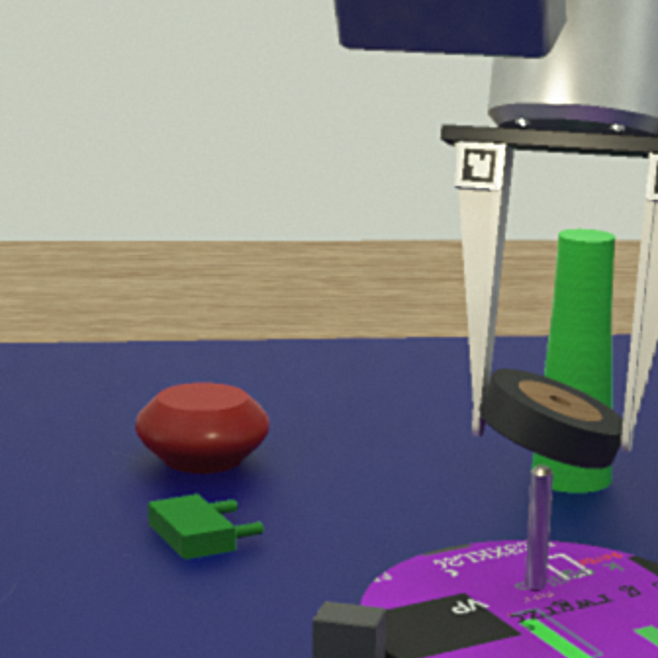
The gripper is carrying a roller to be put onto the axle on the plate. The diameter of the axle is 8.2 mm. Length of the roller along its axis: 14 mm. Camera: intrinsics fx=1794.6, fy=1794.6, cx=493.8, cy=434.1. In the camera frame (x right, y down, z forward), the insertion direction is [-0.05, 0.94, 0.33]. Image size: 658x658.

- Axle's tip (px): [542, 467]
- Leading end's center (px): [545, 436]
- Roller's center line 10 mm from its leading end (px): [555, 411]
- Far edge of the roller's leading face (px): [545, 416]
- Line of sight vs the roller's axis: 74.4°
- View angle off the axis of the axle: 69.9°
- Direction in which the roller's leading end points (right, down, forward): [-0.37, 0.89, 0.28]
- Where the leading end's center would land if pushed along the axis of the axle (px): [543, 466]
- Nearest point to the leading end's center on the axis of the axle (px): [544, 437]
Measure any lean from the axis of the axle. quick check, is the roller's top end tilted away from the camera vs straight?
yes
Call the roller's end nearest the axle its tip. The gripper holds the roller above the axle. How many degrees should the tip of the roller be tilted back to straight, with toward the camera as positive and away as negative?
-2.6°
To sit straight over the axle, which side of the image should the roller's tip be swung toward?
Right
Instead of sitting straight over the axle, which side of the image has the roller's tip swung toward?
Left
